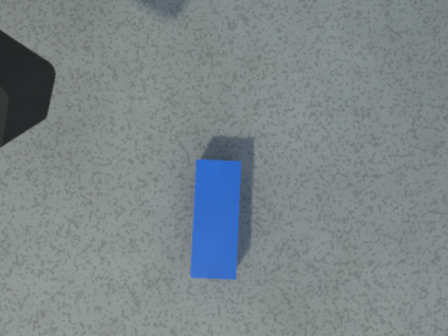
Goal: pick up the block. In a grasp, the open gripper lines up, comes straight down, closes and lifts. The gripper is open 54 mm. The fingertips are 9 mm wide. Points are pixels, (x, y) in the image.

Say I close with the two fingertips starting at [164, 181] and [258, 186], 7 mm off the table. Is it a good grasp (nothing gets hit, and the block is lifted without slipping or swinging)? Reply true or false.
true
